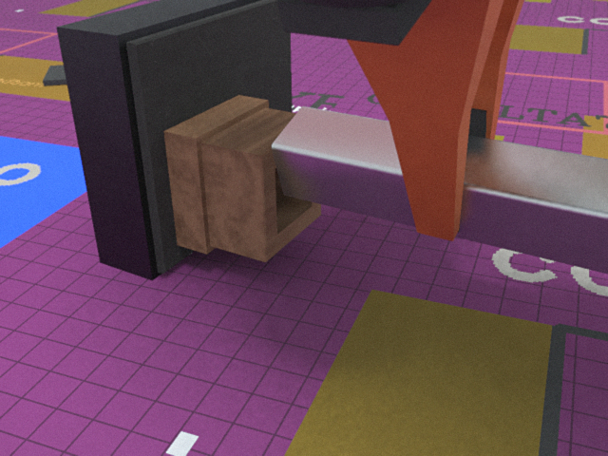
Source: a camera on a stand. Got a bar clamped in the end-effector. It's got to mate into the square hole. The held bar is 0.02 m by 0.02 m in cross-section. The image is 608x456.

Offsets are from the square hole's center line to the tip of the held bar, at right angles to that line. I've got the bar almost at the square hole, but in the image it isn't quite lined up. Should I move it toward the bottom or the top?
bottom

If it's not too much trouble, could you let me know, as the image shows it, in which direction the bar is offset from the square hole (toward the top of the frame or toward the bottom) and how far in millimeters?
Toward the top of the frame, 11 mm

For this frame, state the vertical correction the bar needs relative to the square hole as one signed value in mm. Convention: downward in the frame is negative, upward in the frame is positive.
-11 mm

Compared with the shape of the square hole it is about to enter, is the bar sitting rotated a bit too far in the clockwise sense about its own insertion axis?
No

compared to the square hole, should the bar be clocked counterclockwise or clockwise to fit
clockwise

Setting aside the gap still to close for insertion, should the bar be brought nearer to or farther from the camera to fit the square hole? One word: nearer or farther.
farther

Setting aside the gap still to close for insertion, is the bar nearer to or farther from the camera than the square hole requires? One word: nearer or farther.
nearer
